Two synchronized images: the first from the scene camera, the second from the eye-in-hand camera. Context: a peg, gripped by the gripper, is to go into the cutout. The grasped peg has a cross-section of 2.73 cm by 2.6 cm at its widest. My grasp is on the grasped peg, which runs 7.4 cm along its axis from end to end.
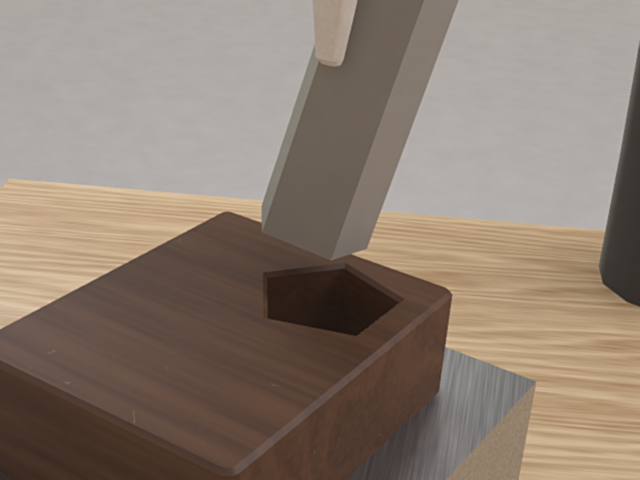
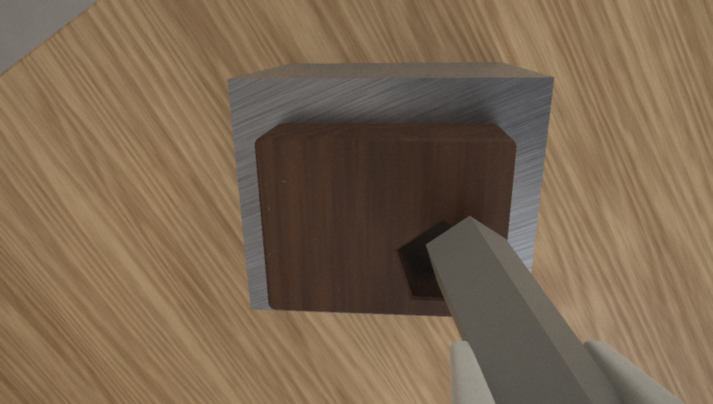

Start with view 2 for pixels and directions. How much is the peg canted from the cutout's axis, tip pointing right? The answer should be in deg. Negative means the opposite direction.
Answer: -10
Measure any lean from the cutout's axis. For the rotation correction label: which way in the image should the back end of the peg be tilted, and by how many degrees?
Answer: Left, 10°
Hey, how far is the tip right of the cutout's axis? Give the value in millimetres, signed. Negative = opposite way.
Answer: 9
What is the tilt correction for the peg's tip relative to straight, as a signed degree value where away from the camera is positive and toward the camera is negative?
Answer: +12°
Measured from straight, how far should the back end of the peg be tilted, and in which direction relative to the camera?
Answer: 12°, toward the camera
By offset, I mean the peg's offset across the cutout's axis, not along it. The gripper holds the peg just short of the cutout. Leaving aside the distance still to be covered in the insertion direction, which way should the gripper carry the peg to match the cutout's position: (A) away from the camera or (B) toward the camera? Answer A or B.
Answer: A
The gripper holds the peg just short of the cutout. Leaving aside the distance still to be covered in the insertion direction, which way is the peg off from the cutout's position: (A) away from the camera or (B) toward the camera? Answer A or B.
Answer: B
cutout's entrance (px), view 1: (326, 296)
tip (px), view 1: (309, 232)
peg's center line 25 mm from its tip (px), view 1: (343, 134)
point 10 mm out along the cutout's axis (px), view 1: (330, 257)
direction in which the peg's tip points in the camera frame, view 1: [-0.31, 0.89, 0.34]
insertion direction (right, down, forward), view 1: [-0.07, 0.89, 0.44]
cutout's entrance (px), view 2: (440, 265)
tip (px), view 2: (464, 253)
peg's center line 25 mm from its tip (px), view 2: (492, 302)
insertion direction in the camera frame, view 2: [0.09, -0.33, 0.94]
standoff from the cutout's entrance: 11 mm
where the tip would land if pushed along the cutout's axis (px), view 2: (461, 240)
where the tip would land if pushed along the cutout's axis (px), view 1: (306, 272)
